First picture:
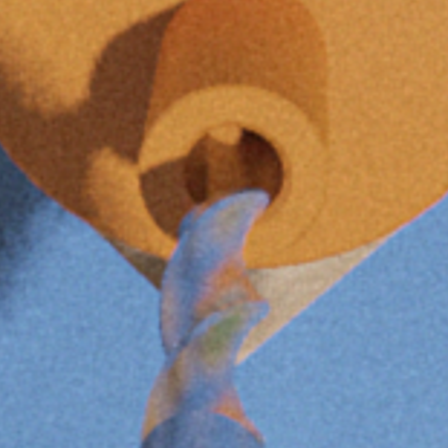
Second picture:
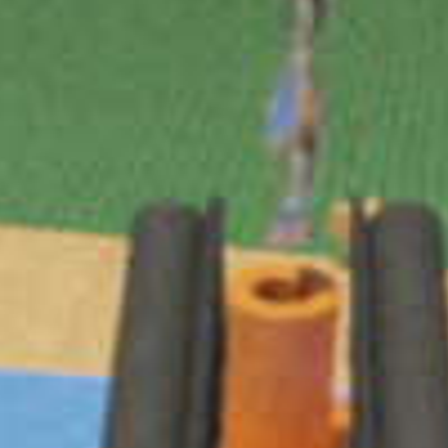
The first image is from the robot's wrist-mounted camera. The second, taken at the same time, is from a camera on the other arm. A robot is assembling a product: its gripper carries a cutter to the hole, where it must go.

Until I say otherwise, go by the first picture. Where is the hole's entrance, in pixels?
(233, 177)

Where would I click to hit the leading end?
(222, 216)

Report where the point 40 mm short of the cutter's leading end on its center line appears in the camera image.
(206, 400)

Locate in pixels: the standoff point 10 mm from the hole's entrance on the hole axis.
(229, 214)

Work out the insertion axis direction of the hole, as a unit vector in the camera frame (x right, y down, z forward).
[0.03, -0.45, 0.89]

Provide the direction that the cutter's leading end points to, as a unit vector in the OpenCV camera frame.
[0.02, -0.45, 0.89]

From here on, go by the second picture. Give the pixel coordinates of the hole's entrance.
(283, 287)

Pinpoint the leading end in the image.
(289, 239)

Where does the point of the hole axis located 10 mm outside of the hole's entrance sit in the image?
(285, 235)

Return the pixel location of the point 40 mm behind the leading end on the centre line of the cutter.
(300, 15)

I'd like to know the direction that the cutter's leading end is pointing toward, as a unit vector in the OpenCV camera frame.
[-0.05, 0.91, 0.41]

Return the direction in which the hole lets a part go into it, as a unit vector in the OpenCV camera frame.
[-0.05, 0.91, 0.41]

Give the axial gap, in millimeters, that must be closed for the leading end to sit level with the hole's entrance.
8.9 mm

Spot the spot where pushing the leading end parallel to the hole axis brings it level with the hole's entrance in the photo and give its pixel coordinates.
(287, 285)

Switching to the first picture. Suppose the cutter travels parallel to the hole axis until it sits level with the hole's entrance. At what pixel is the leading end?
(225, 182)

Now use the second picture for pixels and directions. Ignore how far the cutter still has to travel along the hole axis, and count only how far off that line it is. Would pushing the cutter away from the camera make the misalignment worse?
Yes

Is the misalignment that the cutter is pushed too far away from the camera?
Yes

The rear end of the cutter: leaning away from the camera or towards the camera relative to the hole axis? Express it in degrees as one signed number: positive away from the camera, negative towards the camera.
0.0

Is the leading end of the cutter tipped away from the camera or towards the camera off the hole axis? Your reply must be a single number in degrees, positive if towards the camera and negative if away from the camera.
0.0

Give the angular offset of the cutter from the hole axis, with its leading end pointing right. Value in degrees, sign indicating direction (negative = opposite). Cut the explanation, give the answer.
0.3
